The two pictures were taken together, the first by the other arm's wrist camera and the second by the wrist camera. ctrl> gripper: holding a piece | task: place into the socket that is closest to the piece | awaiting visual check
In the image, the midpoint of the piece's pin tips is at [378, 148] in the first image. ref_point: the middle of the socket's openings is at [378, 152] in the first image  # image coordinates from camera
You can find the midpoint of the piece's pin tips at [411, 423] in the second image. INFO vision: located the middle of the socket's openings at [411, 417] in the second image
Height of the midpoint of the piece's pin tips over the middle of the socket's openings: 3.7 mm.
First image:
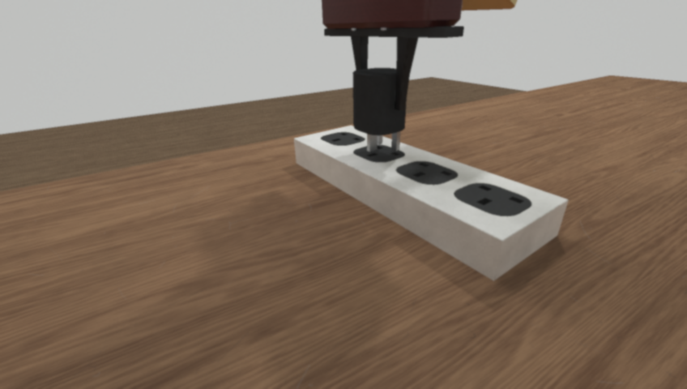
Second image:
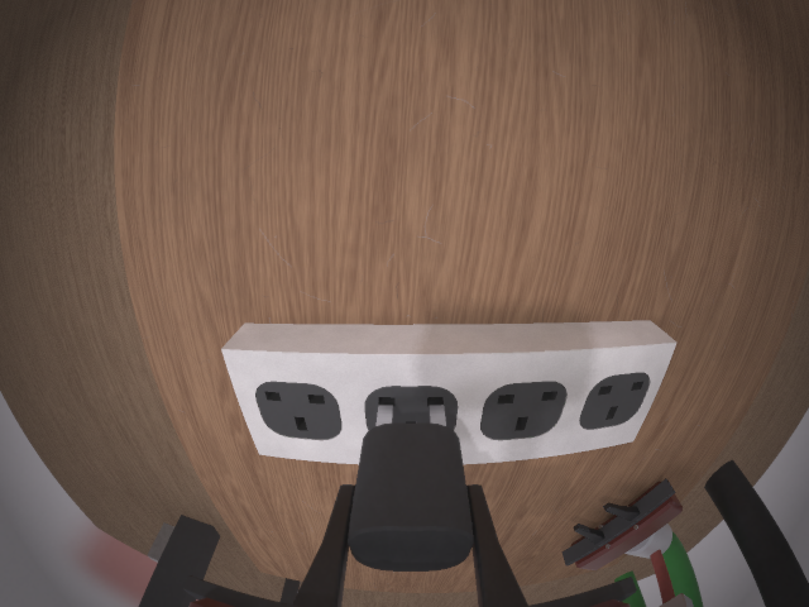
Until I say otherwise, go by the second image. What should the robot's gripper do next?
It's lined up and straight, so guide it straight in.
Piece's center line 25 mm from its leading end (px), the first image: [379, 120]
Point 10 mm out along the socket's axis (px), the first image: [378, 141]
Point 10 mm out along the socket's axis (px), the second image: [411, 432]
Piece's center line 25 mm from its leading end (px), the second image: [411, 465]
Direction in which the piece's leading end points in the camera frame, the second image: [0.02, -0.40, 0.92]
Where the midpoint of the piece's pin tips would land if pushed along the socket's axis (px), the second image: [411, 417]
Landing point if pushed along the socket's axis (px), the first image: [378, 152]
